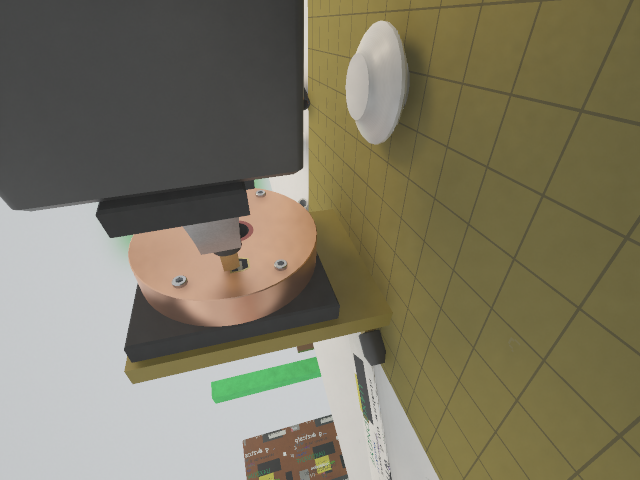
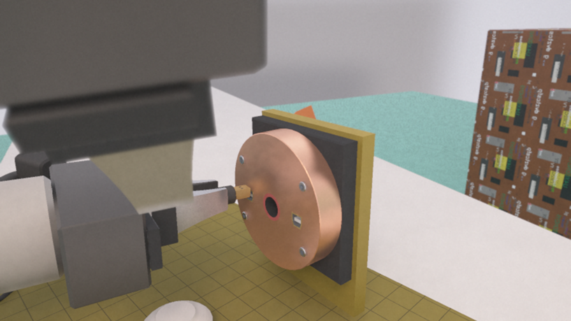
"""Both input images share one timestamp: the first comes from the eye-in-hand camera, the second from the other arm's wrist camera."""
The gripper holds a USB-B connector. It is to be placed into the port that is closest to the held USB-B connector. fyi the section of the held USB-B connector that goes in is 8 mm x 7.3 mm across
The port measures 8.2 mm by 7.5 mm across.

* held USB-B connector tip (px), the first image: (231, 263)
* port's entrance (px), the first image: (239, 264)
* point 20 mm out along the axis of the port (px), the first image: (233, 230)
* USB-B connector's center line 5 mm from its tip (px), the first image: (229, 256)
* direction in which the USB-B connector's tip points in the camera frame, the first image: [-0.04, 0.68, 0.73]
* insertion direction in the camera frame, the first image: [-0.04, 0.77, 0.63]
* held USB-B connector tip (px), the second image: (248, 191)
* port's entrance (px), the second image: (249, 195)
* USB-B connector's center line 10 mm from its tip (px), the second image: (235, 193)
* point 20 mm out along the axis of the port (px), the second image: (225, 202)
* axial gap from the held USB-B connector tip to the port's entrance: 1 mm
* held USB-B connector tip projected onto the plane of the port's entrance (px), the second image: (249, 190)
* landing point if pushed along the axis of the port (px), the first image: (231, 265)
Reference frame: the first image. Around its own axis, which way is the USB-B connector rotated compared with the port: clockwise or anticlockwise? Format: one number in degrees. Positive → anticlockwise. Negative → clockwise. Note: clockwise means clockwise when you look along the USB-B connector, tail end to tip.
1
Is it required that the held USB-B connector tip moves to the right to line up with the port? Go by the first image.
yes
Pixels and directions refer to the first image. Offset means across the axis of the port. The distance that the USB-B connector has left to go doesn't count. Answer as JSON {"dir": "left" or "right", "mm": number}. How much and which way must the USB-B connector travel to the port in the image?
{"dir": "right", "mm": 4}
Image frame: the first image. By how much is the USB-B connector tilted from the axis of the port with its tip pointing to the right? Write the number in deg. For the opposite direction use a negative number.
2
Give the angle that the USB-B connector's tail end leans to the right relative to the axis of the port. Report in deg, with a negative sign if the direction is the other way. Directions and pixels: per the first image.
-2
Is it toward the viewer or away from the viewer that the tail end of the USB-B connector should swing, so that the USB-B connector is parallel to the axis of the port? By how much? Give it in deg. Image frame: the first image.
8° away
